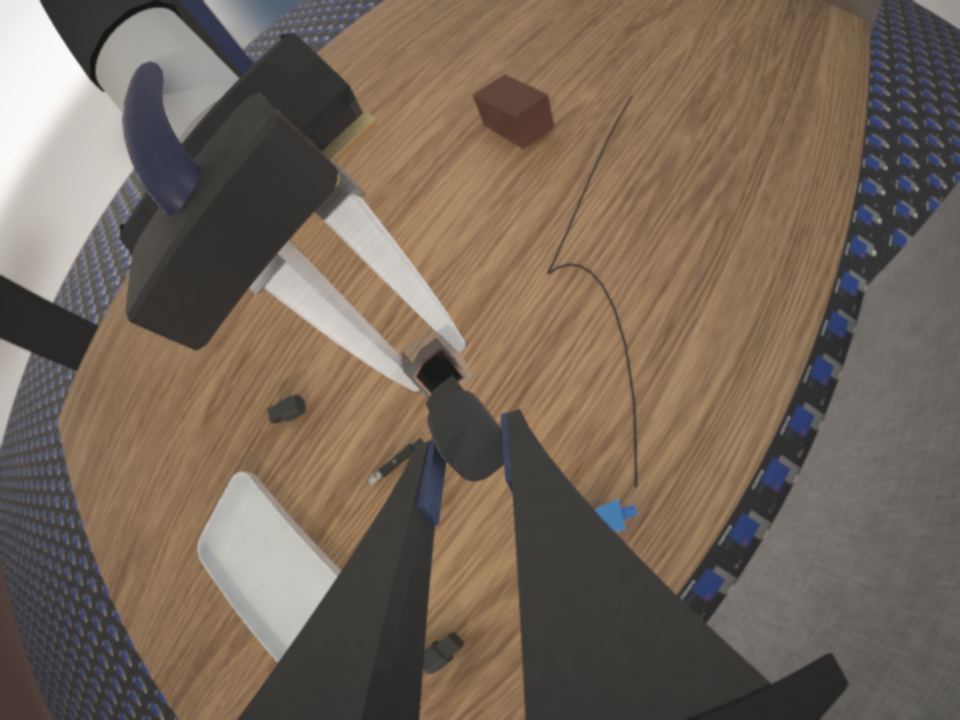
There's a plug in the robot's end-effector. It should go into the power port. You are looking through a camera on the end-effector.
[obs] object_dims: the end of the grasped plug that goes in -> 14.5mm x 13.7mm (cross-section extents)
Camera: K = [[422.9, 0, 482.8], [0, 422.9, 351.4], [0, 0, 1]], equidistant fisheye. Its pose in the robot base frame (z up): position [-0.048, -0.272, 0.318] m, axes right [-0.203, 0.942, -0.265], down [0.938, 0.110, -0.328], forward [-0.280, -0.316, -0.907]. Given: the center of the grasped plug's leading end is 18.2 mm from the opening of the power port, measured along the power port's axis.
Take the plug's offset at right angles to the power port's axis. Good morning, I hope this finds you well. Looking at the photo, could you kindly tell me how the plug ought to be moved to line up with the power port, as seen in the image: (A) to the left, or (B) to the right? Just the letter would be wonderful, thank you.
A
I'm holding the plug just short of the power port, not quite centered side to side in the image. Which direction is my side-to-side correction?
Leftward.
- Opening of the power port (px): (438, 374)
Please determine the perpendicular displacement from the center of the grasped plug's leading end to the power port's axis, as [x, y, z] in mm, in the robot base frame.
[-1.1, -1.4, 2.1]
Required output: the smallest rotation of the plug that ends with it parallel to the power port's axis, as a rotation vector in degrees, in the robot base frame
[3, 3, -5]
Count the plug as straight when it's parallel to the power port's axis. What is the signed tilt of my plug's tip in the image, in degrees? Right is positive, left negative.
-6°
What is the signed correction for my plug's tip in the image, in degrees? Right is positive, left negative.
6°
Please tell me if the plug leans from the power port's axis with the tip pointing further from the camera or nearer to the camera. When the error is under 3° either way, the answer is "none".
none
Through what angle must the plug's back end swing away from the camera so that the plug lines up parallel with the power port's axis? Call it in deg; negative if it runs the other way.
+2
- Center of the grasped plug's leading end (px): (448, 401)
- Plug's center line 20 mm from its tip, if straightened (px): (457, 430)
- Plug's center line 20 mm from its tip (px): (462, 426)
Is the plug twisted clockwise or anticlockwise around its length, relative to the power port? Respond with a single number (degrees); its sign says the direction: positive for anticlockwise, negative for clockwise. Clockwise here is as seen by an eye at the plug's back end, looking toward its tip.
-2
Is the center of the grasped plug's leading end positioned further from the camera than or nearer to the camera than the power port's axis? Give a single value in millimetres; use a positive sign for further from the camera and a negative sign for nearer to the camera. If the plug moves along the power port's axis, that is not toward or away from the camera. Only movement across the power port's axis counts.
+2.4
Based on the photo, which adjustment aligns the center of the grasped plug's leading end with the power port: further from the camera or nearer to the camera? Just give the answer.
Nearer
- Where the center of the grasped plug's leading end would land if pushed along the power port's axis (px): (442, 379)
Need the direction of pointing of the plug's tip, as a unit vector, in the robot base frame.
[-0.48, -0.60, -0.64]
